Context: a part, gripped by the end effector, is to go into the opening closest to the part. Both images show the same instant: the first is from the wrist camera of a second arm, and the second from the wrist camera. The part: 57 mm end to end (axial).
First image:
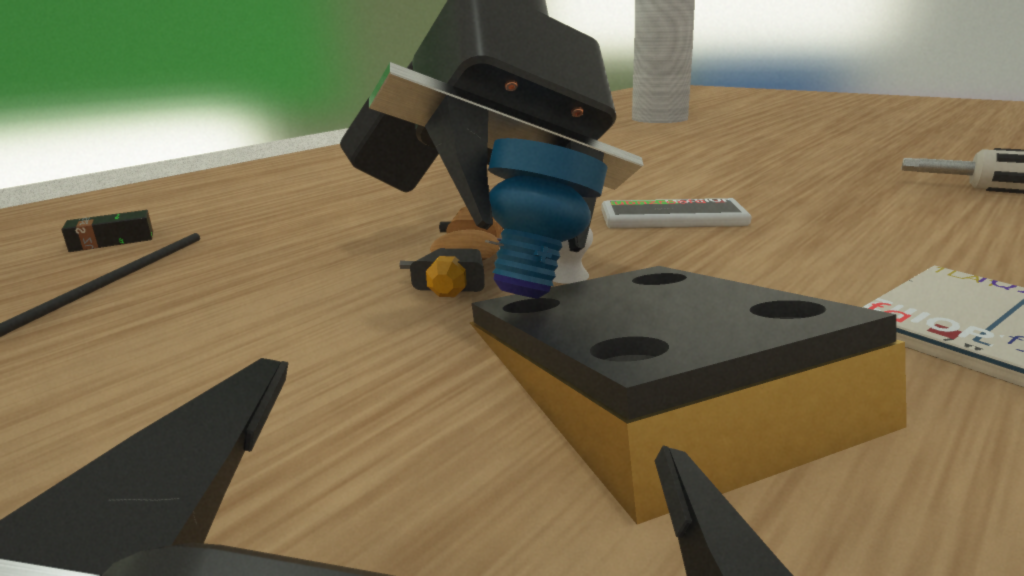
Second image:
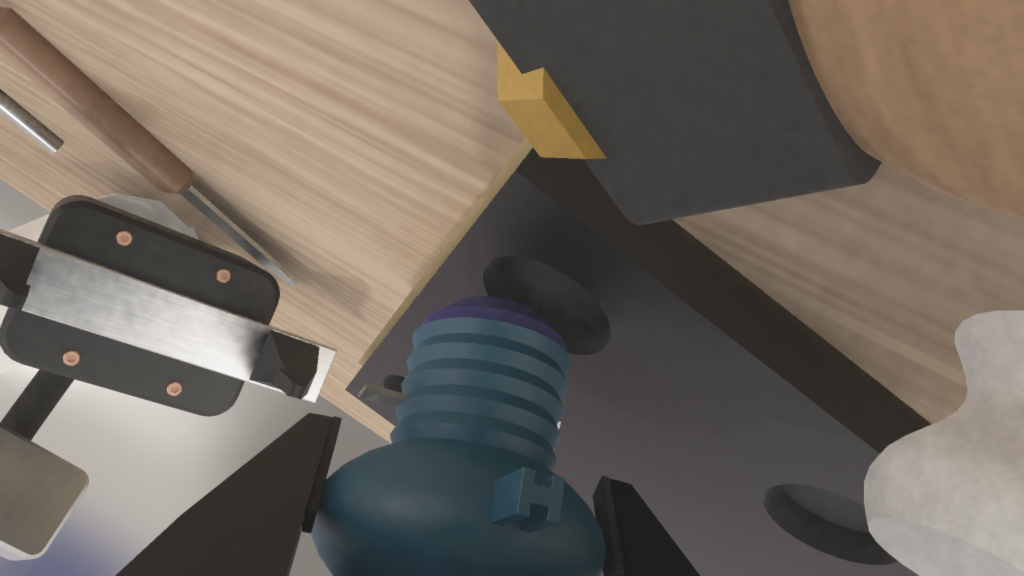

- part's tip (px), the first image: [519, 294]
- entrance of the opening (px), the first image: [531, 305]
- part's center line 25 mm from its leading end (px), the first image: [533, 233]
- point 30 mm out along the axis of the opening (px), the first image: [523, 233]
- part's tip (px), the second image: [497, 318]
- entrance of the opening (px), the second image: [545, 307]
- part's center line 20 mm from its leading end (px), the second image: [476, 436]
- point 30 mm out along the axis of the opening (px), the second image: [448, 456]
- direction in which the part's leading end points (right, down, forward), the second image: [0.15, -0.88, 0.45]
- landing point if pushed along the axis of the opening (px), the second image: [515, 291]
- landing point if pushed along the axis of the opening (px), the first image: [521, 308]
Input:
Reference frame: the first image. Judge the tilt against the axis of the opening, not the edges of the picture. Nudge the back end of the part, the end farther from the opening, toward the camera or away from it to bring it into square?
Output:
Toward the camera
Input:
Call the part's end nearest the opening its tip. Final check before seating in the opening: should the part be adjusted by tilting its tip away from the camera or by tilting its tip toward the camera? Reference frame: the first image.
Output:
It should be adjusted by tilting its tip 10° away from the camera.
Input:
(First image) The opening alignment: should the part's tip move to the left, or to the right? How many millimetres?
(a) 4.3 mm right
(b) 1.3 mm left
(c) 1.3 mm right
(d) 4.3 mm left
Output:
a
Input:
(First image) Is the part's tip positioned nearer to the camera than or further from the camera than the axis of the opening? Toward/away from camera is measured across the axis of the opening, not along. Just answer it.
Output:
nearer
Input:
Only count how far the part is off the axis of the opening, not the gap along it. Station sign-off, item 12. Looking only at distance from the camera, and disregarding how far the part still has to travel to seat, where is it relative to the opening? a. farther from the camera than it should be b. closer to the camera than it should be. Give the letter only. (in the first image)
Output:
b
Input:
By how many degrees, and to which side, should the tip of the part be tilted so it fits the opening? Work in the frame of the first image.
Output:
19° to the right
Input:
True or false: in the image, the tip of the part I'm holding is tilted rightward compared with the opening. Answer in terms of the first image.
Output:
False
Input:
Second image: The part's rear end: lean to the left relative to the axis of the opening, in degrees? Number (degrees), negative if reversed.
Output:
-22
